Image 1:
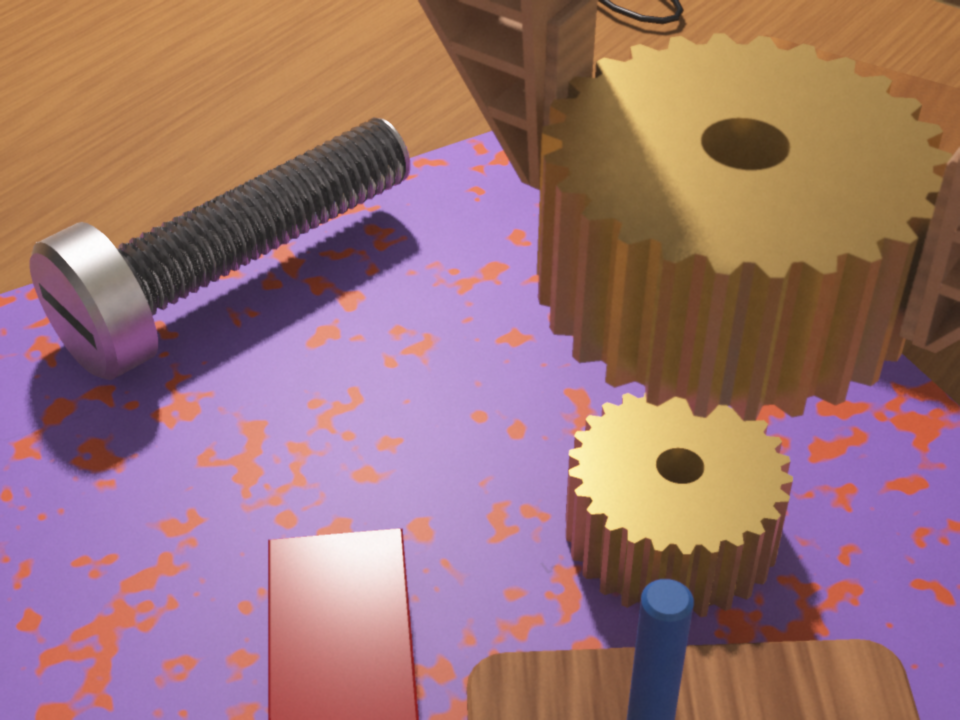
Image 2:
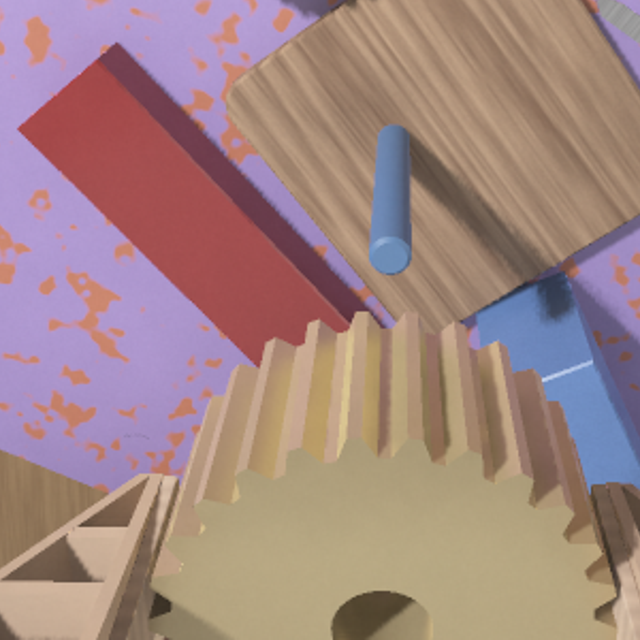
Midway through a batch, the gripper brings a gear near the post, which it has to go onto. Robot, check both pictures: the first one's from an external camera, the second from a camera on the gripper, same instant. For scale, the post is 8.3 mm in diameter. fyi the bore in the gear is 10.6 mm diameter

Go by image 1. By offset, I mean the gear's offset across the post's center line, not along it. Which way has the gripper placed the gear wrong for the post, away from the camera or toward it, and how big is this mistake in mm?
Away from the camera, 2.9 mm.
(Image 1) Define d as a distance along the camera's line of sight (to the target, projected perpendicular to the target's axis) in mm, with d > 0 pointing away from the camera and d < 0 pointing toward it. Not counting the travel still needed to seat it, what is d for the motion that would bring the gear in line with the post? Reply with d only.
-2.9
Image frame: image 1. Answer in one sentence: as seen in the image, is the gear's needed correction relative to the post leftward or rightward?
Its needed correction is leftward.
